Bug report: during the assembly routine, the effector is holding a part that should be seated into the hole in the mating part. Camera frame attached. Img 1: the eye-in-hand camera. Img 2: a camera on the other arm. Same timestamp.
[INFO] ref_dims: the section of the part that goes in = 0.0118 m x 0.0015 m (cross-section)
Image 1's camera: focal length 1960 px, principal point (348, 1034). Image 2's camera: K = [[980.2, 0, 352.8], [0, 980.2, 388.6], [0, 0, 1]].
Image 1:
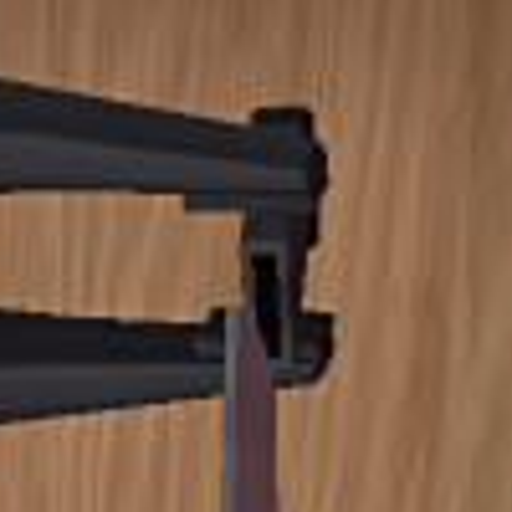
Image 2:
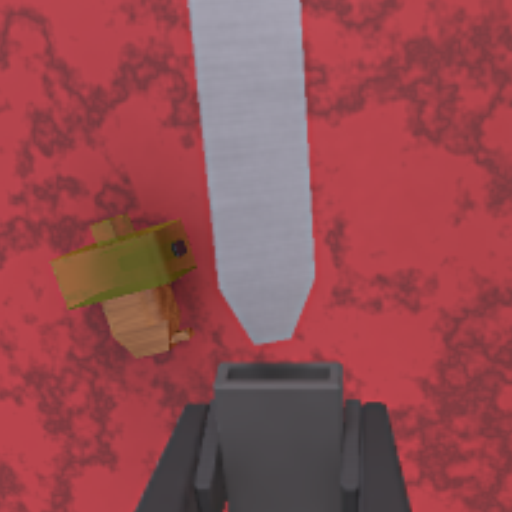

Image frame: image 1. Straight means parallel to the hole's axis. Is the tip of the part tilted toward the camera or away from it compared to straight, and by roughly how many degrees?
Away from the camera, 1.6°
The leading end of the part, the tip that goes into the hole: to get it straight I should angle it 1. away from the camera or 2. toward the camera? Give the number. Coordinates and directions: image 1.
2
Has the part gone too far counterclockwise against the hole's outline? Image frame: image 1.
Yes
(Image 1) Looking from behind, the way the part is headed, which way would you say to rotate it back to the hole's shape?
Clockwise.
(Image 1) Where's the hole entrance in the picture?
(267, 307)
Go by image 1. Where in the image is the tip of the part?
(251, 324)
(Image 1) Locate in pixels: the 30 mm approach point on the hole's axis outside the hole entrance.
(252, 415)
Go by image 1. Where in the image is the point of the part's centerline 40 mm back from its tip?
(250, 472)
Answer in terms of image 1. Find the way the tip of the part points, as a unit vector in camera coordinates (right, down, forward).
[-0.03, -0.67, 0.74]
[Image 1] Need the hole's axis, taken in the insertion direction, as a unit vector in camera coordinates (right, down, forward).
[0.03, -0.68, 0.73]
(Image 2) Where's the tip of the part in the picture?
(272, 340)
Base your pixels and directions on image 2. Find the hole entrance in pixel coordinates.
(278, 373)
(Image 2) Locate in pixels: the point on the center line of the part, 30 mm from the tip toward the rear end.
(252, 100)
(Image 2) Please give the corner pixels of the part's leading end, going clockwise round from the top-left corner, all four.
(253, 342), (289, 336), (290, 338), (254, 344)
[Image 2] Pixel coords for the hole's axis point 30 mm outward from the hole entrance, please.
(263, 151)
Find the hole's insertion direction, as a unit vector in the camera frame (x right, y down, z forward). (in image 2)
[0.02, 0.84, 0.54]
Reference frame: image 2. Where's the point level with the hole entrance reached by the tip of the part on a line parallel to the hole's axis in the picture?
(274, 379)
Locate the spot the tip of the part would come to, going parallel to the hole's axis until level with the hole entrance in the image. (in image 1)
(254, 305)
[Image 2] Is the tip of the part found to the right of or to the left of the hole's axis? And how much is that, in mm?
left, 0.6 mm
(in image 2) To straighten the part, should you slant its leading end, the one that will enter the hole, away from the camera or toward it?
away
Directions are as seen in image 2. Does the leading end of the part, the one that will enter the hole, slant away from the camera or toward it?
toward
